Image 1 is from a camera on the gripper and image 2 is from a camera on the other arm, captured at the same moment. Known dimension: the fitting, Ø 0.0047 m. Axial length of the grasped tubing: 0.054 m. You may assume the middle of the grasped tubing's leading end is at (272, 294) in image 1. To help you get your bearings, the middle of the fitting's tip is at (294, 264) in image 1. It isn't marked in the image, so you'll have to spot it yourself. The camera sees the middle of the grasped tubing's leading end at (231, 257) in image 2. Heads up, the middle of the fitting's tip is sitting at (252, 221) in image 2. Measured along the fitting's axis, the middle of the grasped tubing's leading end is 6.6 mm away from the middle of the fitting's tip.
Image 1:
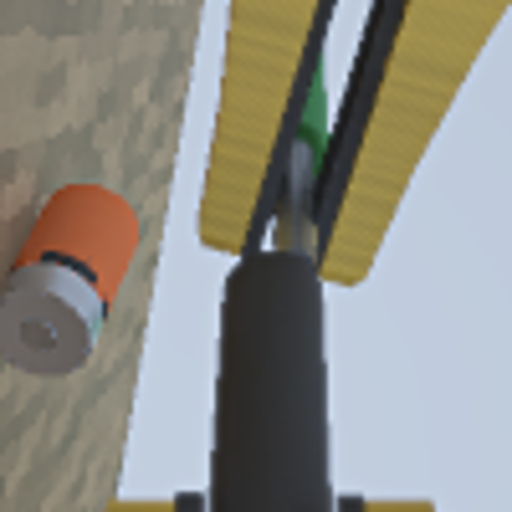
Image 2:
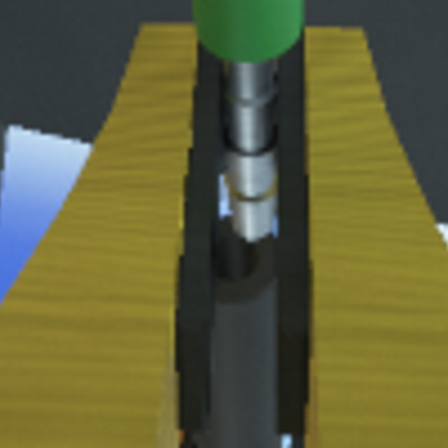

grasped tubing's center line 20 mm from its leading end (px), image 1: (271, 403)
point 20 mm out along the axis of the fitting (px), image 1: (295, 365)
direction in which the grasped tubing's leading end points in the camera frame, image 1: [0.08, -0.55, 0.83]
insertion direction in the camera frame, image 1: [0.08, -0.55, 0.83]
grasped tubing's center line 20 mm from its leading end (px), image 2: (236, 364)
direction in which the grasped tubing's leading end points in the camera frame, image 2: [-0.06, -0.70, -0.71]
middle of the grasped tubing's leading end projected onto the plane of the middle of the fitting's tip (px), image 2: (229, 216)
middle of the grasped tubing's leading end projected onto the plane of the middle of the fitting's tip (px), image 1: (273, 263)
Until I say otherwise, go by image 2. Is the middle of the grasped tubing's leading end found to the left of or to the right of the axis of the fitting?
left
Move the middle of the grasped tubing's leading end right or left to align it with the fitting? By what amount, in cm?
0.20 cm right
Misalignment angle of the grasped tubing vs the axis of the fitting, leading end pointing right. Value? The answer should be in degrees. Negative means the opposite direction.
0
